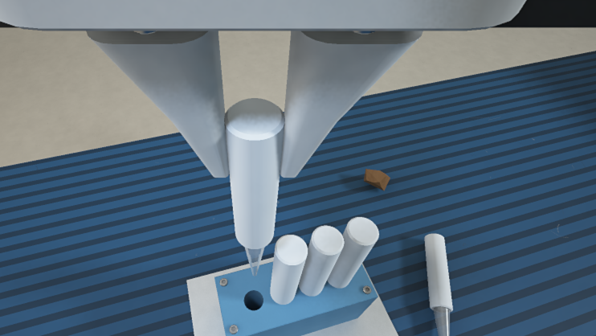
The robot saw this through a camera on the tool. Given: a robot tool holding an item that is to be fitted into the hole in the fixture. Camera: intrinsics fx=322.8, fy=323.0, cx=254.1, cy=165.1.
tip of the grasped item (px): [254, 273]
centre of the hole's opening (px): [253, 300]
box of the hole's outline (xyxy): [243, 290, 263, 310]
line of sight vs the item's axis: 20°
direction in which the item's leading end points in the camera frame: [0.00, 0.63, 0.78]
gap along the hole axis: 43 mm
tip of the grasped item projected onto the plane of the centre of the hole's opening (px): [254, 298]
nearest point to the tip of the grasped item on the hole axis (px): [253, 275]
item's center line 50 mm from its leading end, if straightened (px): [254, 230]

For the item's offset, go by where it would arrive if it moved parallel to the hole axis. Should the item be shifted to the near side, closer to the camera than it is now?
Yes

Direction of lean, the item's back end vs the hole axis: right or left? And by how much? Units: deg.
0°
